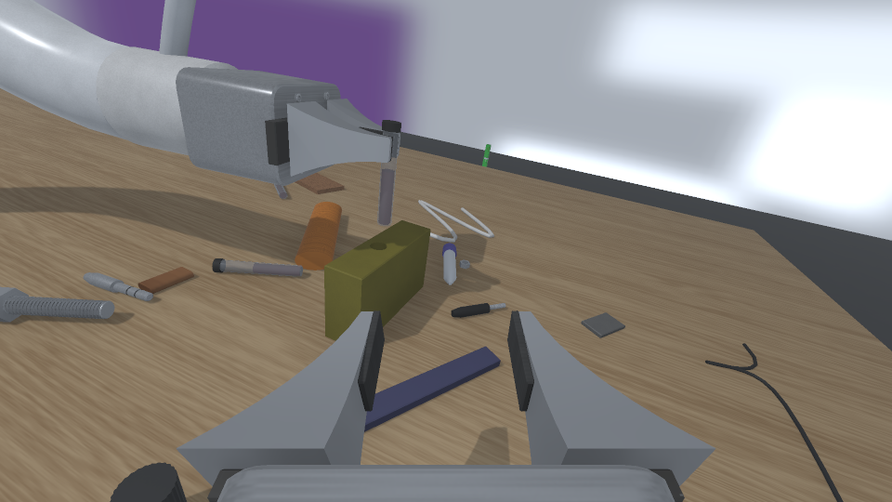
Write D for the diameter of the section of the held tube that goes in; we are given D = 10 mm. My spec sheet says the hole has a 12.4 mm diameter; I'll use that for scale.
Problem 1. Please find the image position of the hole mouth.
[378, 246]
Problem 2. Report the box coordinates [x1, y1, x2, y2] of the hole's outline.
[369, 242, 387, 250]
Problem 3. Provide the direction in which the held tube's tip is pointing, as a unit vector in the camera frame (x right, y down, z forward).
[-0.15, 0.88, 0.45]
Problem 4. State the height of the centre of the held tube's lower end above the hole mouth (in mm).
17.7
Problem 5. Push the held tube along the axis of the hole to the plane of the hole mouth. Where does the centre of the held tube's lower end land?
[382, 245]
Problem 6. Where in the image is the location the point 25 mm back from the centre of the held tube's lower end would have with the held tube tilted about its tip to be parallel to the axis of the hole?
[386, 190]
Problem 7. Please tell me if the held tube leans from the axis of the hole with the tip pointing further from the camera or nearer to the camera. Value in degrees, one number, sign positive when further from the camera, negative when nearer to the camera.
0
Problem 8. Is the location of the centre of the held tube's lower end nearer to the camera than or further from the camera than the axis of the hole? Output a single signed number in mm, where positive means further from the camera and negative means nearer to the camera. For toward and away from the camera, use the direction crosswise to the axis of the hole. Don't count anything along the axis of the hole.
0.8
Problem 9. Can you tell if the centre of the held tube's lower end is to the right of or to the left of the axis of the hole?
right
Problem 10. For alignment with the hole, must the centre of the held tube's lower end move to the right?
no
